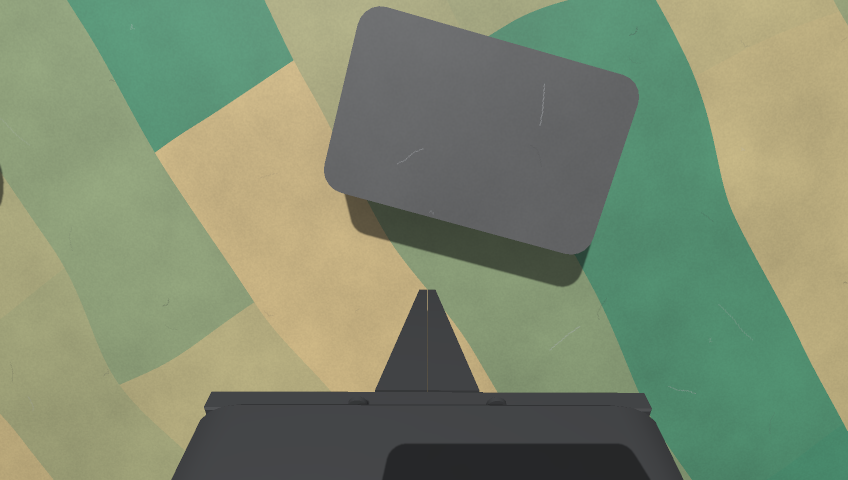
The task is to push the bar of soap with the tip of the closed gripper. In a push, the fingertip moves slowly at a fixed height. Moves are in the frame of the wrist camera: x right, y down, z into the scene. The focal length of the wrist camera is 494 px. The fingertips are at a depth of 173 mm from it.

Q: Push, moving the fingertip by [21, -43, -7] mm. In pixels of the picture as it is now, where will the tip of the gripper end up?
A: [489, 182]

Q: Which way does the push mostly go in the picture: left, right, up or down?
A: up

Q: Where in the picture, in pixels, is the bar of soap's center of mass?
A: [475, 136]

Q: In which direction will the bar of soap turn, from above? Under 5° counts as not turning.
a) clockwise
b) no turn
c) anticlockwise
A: c
